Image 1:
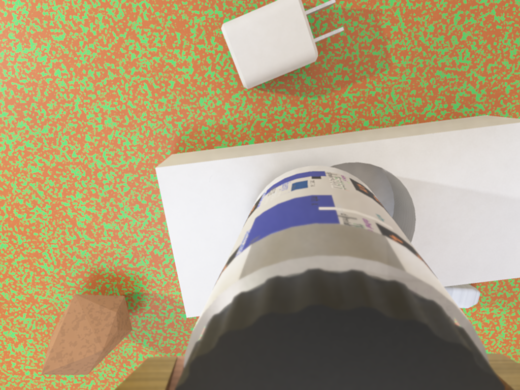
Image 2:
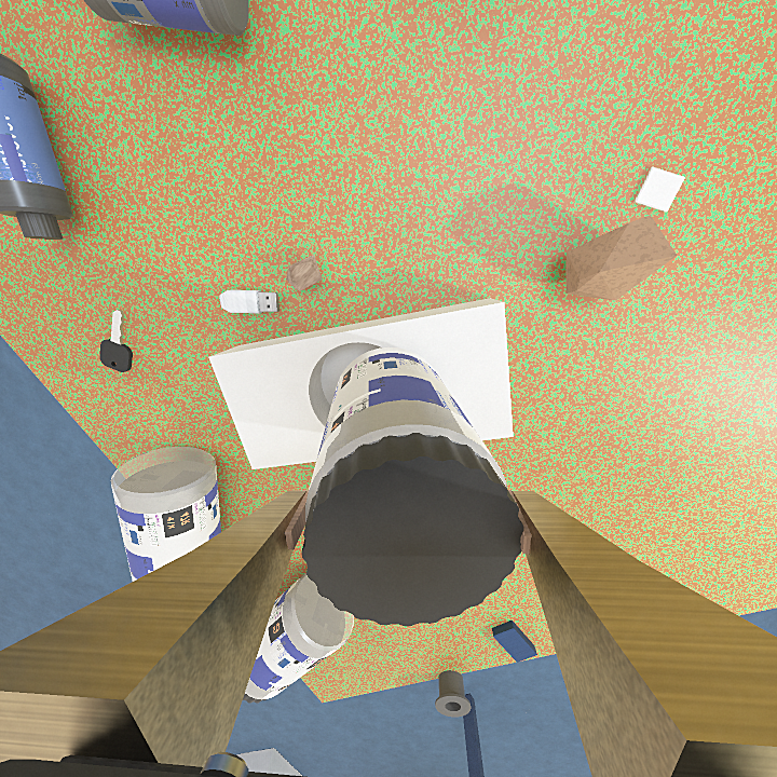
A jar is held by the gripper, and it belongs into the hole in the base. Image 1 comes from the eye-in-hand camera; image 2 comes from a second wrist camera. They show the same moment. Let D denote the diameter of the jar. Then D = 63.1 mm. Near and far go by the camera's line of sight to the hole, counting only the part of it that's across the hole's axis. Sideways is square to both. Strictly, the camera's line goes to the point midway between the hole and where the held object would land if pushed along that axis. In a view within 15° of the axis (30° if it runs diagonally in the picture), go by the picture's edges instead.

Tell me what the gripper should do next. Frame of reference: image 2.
Tilt the jar's back end 8 degrees left, pivoting on its leading end. Shift the jar 17 mm left and 6 mm away from the camera. Then guide it straight in.
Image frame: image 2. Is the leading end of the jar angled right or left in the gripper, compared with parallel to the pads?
left
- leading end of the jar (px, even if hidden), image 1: [315, 230]
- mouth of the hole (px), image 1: [349, 227]
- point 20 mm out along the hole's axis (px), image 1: [361, 244]
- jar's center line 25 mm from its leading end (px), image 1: [317, 252]
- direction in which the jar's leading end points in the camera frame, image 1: [0.12, -0.25, 0.96]
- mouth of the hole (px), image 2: [360, 395]
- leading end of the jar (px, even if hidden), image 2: [389, 399]
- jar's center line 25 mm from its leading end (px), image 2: [392, 417]
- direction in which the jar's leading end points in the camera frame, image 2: [-0.06, -0.38, 0.92]
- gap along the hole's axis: 6 mm
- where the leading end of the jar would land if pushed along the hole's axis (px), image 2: [389, 396]
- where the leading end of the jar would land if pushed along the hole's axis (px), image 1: [313, 226]
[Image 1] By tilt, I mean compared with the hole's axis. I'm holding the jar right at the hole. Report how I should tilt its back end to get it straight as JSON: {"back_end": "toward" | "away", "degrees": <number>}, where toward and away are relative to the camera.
{"back_end": "away", "degrees": 6}
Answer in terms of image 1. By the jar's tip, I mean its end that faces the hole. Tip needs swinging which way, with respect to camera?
Toward the camera.
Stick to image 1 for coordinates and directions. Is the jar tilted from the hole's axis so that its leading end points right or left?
right
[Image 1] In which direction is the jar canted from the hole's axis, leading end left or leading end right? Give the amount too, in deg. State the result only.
6 degrees right
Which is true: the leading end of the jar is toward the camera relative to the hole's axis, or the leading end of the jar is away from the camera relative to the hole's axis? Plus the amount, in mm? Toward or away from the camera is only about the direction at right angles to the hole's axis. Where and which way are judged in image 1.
10 mm toward
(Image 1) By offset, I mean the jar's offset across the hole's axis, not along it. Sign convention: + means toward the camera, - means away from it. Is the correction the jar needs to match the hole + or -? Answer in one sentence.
The correction is -.
